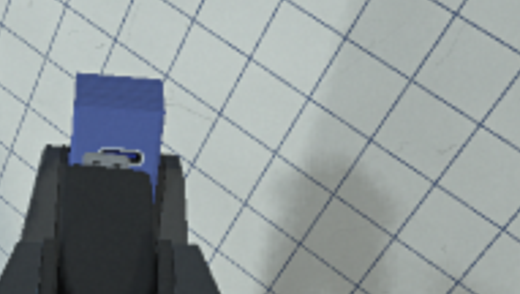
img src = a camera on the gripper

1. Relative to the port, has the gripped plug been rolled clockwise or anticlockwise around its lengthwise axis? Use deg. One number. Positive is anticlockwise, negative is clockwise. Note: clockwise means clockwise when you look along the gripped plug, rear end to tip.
-3

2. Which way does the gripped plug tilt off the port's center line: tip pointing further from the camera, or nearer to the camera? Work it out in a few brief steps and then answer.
If it were straight, the gripped plug would be seen about 31° from end-on
It's seen about 37° from end-on
Its rear end leans 37 - 31 = 6° further from the camera, so its tip points nearer to the camera
=> nearer

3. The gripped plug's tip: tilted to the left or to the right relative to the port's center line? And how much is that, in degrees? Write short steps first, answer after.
Tip at (106, 158)
30 mm back along its center line: (107, 275)
If it were straight, that would be at (104, 259)
The difference has a component of 2.6 px to the right
At about 6.54 px/mm, that's 2.6 / 6.54 = 0.4 mm
Its rear end leans asin(0.4 / 30) = 1° that way, so its tip points to the left
=> left, 1°

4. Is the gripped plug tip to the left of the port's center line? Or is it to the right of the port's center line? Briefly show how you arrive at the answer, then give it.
Tip at (106, 158), port at (120, 157)
Gap along the axis ≈ 20.4 mm
Pushed straight in, it lands at (106, 105)
Its miss has a component of 13.7 px to the left
Scale that way ≈ 4.97 px/mm
Offset = 13.7 / 4.97 = 2.8 mm
=> left

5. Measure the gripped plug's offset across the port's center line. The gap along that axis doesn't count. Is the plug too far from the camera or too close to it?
Too close to the camera, by 11.8 mm.

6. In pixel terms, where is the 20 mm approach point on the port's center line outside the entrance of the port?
(121, 211)

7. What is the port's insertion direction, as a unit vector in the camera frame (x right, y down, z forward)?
[0.02, -0.53, 0.85]

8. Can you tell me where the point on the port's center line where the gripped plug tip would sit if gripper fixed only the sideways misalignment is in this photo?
(121, 212)
